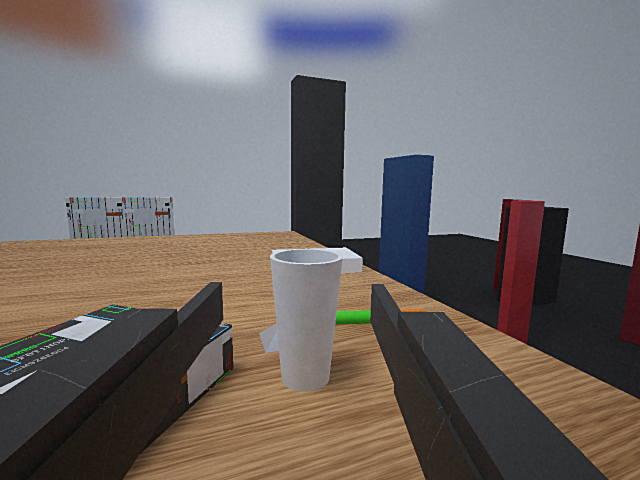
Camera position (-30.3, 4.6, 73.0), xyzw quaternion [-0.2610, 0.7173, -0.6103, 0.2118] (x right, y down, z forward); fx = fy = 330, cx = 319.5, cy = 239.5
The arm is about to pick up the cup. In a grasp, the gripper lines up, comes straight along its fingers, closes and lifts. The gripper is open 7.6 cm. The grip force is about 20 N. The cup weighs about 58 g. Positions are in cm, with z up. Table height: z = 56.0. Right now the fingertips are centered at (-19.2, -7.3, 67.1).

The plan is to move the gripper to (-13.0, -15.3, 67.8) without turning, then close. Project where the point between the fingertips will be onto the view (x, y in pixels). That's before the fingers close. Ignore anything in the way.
(309, 249)

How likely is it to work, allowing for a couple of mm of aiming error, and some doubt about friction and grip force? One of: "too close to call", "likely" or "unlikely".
likely
